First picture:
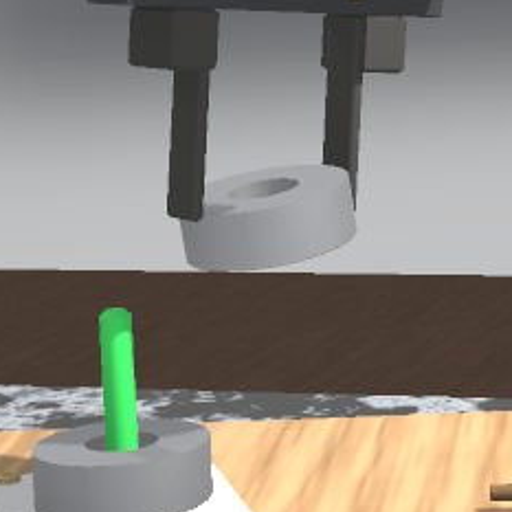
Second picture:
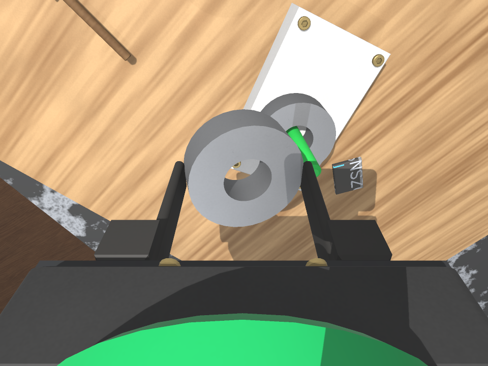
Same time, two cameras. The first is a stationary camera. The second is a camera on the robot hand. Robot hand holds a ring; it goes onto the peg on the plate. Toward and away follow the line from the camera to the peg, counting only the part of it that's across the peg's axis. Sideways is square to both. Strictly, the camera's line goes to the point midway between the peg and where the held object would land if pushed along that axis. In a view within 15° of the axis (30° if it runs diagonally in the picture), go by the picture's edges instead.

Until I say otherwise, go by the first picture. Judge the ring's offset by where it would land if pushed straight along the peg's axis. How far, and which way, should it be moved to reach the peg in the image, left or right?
40 mm left
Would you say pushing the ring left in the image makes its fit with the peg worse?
No
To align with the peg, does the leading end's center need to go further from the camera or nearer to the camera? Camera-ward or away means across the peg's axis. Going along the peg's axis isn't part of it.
nearer
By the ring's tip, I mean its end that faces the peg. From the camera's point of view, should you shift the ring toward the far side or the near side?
The near side
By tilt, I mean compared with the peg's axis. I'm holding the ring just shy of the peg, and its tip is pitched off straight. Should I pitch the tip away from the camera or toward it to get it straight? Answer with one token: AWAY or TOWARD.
TOWARD
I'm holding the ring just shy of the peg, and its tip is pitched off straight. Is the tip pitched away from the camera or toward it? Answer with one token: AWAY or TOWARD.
AWAY
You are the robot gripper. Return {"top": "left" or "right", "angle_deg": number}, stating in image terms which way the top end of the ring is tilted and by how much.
{"top": "left", "angle_deg": 7}
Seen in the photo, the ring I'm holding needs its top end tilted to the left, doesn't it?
No
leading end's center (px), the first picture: (272, 244)
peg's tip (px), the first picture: (115, 309)
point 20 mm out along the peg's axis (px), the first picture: (111, 231)
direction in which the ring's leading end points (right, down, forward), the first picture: [0.13, 0.98, 0.17]
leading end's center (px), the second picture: (238, 160)
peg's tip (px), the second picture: (314, 173)
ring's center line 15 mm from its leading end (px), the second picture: (247, 180)
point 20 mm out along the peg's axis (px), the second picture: (327, 198)
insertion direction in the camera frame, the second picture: [-0.11, -0.56, 0.82]
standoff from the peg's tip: 13 mm
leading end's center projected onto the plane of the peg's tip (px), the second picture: (235, 146)
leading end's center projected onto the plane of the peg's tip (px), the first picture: (274, 291)
